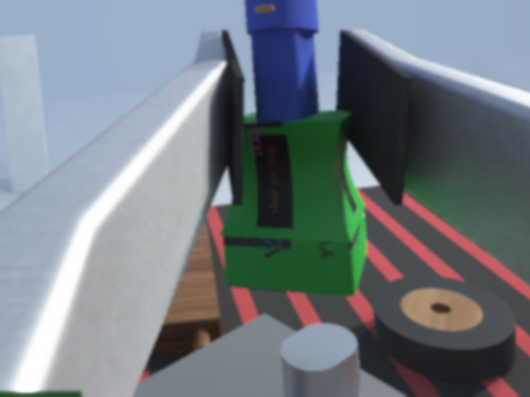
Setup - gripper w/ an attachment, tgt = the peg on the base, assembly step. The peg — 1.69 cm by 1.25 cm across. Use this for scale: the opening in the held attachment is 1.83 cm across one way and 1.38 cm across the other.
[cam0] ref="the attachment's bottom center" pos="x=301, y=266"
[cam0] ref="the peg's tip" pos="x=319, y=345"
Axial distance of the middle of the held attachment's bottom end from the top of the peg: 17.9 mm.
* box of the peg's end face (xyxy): [280, 323, 357, 371]
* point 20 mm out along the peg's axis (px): x=311, y=251
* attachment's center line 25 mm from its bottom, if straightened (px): x=291, y=144
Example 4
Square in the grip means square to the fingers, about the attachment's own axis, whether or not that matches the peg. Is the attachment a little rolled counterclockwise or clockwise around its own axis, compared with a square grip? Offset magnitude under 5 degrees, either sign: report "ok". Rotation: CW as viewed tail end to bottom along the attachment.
clockwise
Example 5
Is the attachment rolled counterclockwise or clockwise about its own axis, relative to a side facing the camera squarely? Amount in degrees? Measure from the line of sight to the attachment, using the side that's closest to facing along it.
clockwise, 12 degrees
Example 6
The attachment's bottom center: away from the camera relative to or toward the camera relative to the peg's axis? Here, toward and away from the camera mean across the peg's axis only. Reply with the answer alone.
toward
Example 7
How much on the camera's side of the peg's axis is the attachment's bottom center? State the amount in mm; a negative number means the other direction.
2.2
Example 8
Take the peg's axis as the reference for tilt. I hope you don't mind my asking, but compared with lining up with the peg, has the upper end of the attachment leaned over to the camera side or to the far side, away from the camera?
Far side
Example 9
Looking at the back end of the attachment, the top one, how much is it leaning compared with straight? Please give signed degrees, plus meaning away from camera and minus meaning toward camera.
+9°
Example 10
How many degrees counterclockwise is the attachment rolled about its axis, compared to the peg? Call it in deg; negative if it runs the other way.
33
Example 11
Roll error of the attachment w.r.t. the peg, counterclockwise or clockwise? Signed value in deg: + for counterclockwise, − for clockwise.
33
